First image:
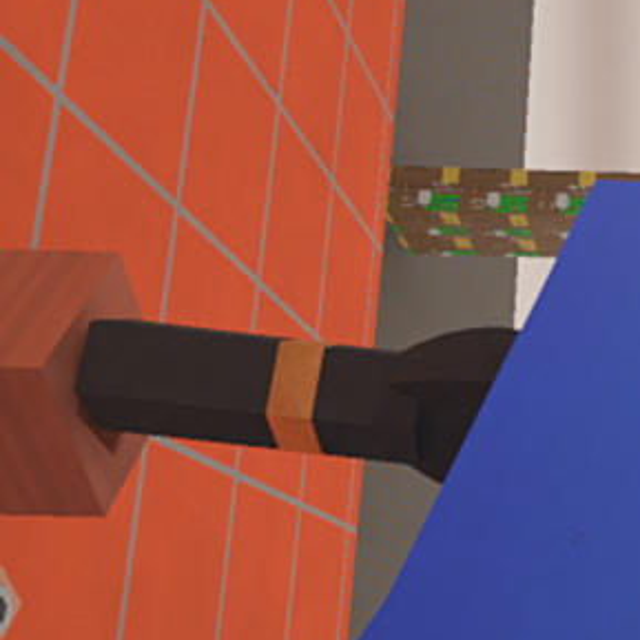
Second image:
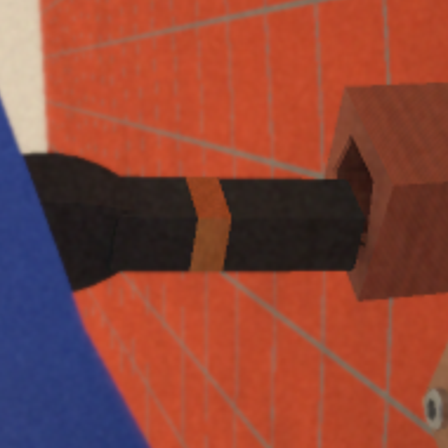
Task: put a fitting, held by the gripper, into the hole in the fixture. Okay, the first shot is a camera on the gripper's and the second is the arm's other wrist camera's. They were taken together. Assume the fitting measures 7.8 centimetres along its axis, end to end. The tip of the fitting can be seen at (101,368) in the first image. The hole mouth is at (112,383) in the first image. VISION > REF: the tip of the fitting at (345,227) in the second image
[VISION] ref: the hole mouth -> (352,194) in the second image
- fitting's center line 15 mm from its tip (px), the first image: (319,393)
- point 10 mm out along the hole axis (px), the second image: (247,200)
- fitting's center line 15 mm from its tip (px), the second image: (189,227)
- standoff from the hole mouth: 0.0006 m
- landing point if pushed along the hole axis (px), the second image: (351,226)
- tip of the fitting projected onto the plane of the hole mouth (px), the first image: (93,367)
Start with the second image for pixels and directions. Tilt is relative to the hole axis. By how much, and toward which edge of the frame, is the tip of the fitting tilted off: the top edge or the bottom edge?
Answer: 4° toward the bottom edge
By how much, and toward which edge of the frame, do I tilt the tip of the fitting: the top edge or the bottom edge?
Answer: 4° toward the top edge
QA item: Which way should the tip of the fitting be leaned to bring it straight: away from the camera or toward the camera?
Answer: The tip should be leaned 5° toward the camera.
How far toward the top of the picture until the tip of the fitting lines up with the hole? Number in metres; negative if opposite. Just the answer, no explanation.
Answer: 0.0029
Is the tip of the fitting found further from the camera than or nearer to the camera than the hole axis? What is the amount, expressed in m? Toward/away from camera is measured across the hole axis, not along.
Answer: 0.0008 m further
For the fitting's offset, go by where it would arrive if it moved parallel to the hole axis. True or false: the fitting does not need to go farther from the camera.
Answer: True
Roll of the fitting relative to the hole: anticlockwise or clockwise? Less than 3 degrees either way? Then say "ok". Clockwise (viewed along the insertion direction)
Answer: ok
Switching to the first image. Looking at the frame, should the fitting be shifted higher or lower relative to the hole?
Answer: Lower
